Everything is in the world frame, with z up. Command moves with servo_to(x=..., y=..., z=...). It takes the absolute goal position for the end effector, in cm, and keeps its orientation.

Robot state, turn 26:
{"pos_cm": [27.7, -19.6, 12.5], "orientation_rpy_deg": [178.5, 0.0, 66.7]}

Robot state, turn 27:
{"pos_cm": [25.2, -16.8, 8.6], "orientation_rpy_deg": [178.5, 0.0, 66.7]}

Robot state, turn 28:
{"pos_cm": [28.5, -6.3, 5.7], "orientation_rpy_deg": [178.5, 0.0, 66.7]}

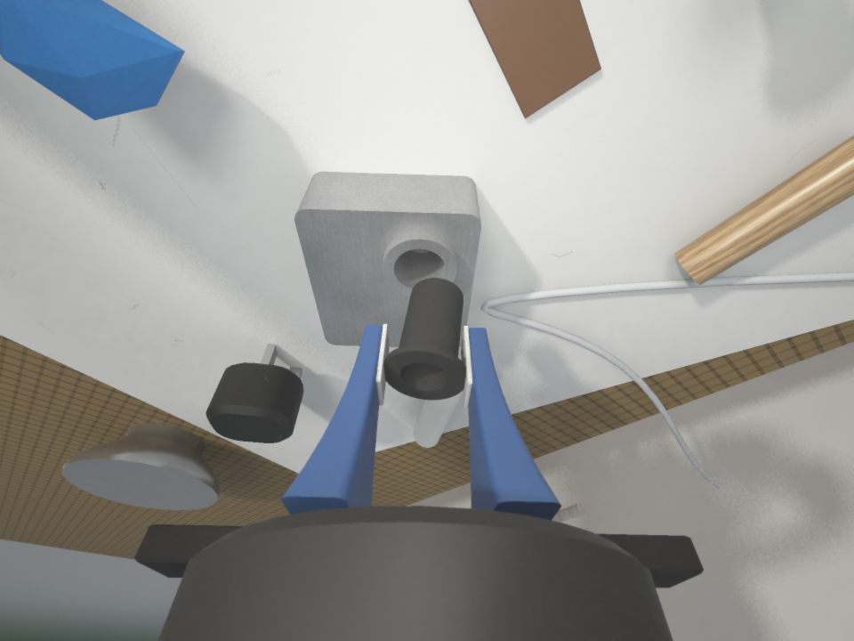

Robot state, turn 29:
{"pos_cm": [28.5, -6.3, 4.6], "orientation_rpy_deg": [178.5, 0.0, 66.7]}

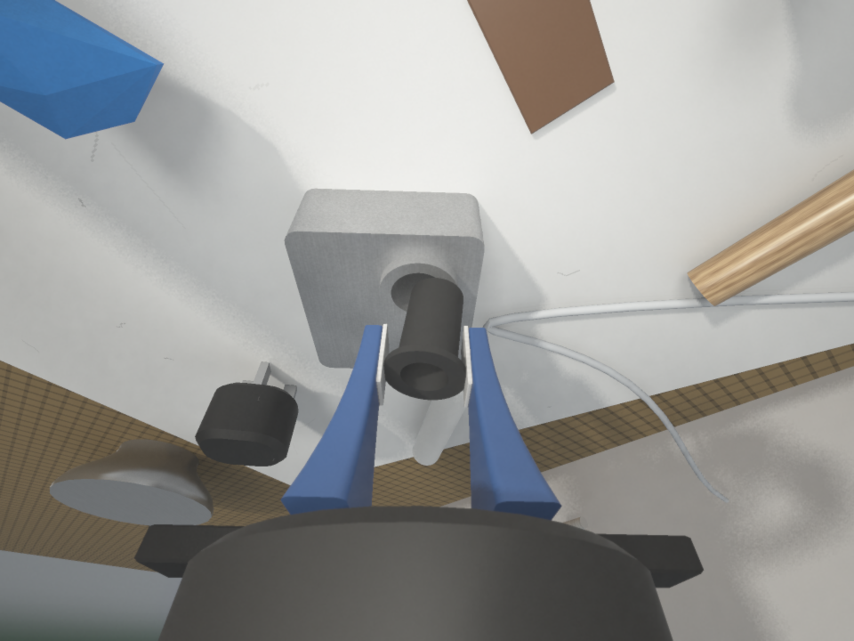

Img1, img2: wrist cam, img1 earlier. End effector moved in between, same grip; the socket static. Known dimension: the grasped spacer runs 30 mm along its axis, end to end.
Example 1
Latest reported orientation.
[178.5, 0.0, 66.7]

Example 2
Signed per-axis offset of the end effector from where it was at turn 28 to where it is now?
[0.0, 0.0, -1.1]

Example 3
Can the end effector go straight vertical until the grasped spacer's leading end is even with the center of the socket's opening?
servo_to(x=28.5, y=-6.3, z=4.5)

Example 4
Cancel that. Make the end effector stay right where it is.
servo_to(x=28.5, y=-6.3, z=4.6)
